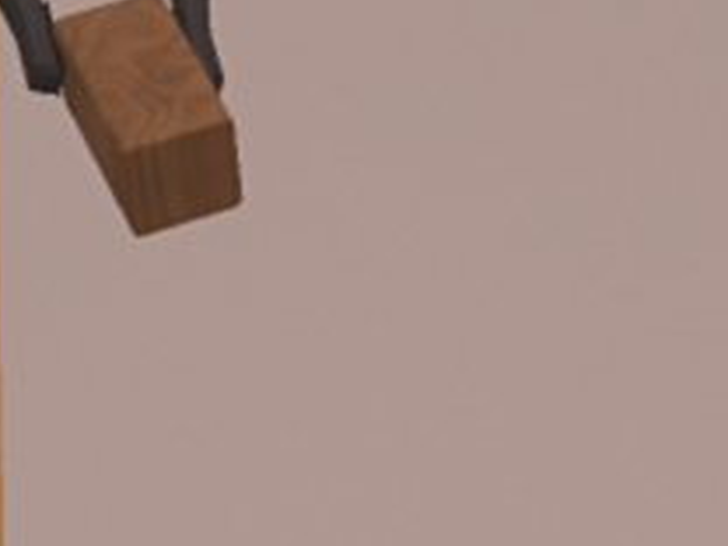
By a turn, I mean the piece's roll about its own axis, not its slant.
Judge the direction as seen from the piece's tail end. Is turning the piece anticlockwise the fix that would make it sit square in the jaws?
yes

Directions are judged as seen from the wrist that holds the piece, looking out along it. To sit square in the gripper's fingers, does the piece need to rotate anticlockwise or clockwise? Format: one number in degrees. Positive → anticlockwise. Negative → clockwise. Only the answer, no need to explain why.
19

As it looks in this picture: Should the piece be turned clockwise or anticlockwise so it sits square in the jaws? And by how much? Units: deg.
19 deg clockwise

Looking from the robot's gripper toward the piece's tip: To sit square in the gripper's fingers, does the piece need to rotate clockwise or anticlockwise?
anticlockwise

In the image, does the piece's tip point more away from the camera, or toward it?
toward
